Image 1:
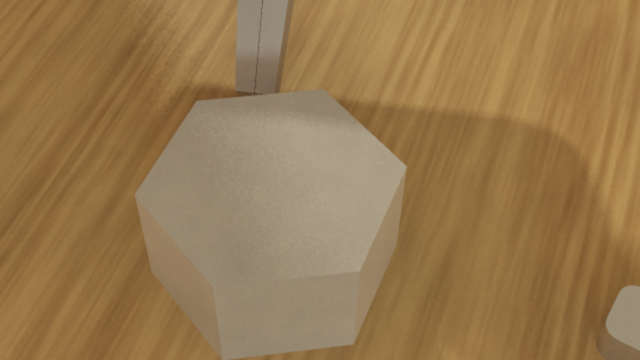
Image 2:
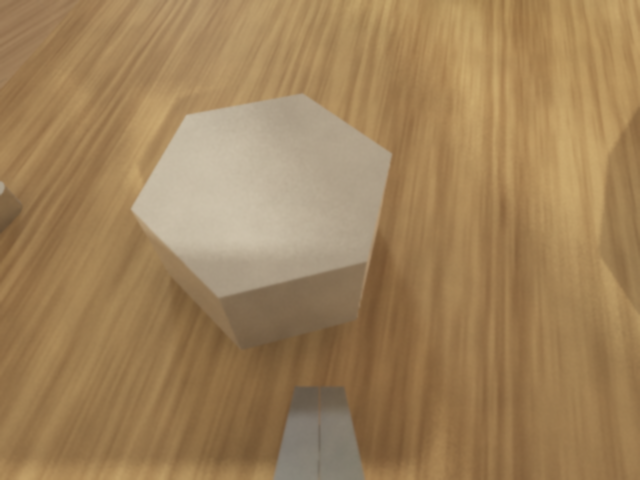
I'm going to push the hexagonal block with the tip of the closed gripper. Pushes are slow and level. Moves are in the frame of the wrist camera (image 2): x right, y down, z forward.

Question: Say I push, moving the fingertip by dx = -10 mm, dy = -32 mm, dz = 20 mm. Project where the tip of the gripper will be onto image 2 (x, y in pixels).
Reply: (289, 285)

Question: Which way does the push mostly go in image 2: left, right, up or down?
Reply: up

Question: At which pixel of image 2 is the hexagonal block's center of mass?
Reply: (272, 218)

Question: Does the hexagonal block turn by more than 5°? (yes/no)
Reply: no
